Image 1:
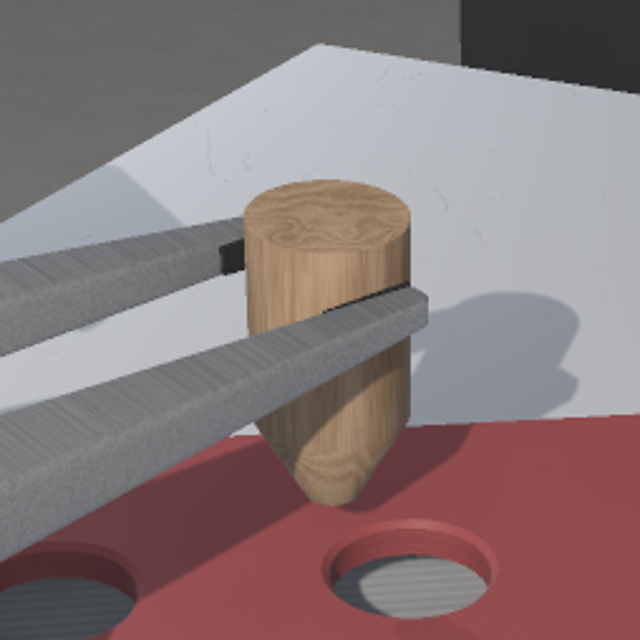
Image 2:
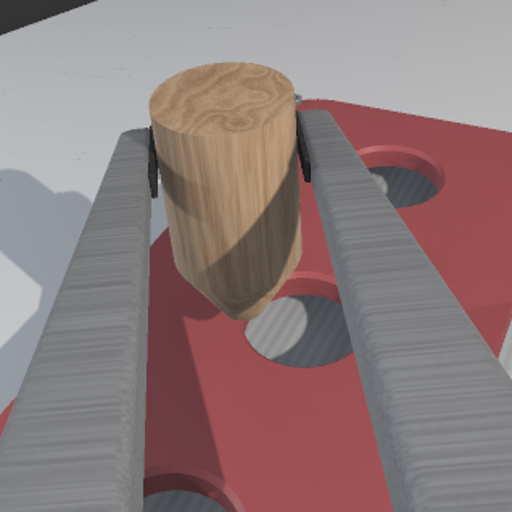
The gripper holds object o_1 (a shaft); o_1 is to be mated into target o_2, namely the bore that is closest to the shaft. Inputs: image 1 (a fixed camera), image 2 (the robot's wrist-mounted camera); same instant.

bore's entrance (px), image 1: [410, 567]
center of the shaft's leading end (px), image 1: [332, 490]
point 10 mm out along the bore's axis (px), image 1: [410, 524]
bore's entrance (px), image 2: [302, 316]
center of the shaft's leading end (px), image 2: [243, 305]
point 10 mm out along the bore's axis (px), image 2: [301, 288]
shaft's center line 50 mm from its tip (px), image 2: [225, 135]
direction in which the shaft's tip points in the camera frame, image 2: [0.12, 0.84, 0.53]
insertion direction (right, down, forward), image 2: [0.12, 0.84, 0.53]
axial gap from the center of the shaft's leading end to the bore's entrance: 13.1 mm
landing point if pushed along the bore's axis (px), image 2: [247, 342]
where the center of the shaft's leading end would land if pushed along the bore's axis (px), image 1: [333, 546]

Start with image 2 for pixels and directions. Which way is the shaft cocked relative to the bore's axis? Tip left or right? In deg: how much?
0°

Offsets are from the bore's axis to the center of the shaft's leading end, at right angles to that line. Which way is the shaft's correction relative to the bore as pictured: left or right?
Right

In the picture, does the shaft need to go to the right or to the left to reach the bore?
It needs to go to the right.

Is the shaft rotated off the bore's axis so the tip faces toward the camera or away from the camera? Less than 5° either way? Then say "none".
none

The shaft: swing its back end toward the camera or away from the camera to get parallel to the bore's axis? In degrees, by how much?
0°

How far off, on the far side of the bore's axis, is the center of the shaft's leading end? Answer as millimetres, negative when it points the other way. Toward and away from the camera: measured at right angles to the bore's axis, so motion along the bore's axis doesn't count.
-8.0

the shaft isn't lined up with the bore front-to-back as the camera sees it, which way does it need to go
back, away from the camera
